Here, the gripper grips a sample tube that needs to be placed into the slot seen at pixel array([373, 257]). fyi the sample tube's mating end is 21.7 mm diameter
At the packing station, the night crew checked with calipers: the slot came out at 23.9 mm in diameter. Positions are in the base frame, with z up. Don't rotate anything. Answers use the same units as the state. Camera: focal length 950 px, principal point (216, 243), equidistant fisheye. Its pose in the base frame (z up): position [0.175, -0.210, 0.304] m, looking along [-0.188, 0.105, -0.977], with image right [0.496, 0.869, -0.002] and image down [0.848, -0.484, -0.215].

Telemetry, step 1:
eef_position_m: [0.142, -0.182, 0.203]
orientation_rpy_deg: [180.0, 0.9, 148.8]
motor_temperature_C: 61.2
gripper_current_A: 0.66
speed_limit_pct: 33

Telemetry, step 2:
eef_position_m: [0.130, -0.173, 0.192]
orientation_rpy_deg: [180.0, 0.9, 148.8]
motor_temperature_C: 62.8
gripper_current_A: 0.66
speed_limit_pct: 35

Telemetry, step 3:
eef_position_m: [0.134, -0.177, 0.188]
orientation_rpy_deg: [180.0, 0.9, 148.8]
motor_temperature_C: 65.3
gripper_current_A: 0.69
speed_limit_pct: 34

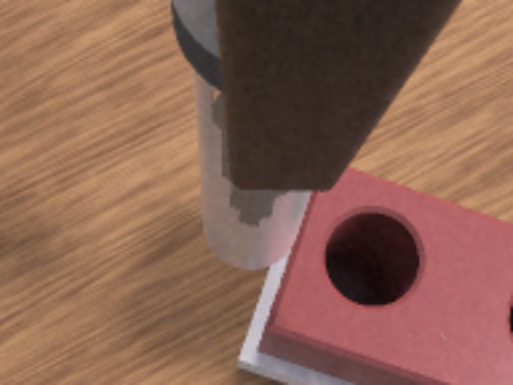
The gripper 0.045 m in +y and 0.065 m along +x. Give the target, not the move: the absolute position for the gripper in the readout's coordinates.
[0.199, -0.132, 0.188]
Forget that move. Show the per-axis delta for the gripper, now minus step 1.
[-0.008, 0.005, -0.015]
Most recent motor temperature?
65.3 C
